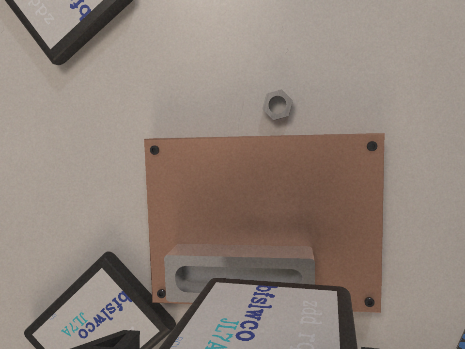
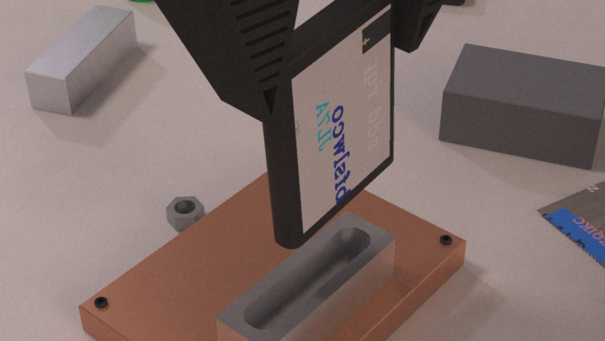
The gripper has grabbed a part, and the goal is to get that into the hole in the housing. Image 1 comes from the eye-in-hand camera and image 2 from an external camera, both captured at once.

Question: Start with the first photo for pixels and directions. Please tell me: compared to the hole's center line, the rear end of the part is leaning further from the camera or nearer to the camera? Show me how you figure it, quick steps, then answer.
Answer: Leading end at [276, 293]
30 mm back along its center line: [263, 335]
If it were straight, that would be at [272, 334]
The difference has a component of 3.1 px further from the camera
At about 3.03 px/mm, that's 3.1 / 3.03 = 1.0 mm
Its rear end leans asin(1.0 / 30) = 2° that way, so its leading end points nearer to the camera
=> Further
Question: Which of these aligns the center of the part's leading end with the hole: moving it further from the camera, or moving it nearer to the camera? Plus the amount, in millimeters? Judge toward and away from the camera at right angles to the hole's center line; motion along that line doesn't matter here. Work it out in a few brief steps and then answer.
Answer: The first photo: leading end at [276, 293], hole at [237, 281]
The second photo: leading end at [336, 197], hole at [309, 275]
Let g be the gap along the axis, d the offset away from the first photo's camera, and s the offset to the right in the first photo
s ≈ 16.4 mm
In the first photo it looks -0.6 mm out along the axis: 0.4 g + 0.91 d - 0.11 s = -0.6
In the second photo it looks 24.9 mm out along the axis: 0.72 g - 0.55 d + 0.42 s = 24.9
Solving: g = 19.5 mm, d = -7.2 mm
=> 7.2 mm further
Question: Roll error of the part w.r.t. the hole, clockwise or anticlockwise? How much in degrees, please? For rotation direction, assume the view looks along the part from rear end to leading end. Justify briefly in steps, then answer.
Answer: Across its leading end, its midline runs from [209, 288] to [348, 299]
Matched to the hole, that would run from [209, 288] to [348, 299]
So it's rolled about 0°
=> 0°
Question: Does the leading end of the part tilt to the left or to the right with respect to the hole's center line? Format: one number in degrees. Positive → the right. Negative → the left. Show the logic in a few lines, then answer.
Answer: Leading end at [276, 293]
30 mm back along its center line: [263, 335]
If it were straight, that would be at [272, 334]
The difference has a component of 8.5 px to the left
At about 3.3 px/mm, that's 8.5 / 3.3 = 2.6 mm
Its rear end leans asin(2.6 / 30) = 5° that way, so its leading end points to the right
=> 5
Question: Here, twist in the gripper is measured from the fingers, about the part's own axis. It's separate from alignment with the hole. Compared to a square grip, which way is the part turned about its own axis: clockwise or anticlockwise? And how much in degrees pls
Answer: 4° anticlockwise
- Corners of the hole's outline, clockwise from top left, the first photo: [174, 265], [303, 269], [303, 297], [176, 291]
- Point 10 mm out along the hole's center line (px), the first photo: [234, 290]
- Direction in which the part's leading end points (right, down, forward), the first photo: [0.24, -0.13, 0.96]
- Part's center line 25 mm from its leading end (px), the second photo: [333, 139]
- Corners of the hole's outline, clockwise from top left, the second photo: [235, 315], [348, 223], [377, 238], [265, 334]
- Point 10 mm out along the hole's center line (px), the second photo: [309, 252]
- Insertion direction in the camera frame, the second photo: [0.01, 0.79, 0.61]
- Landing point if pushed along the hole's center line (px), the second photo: [335, 242]
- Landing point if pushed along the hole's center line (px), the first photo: [277, 274]
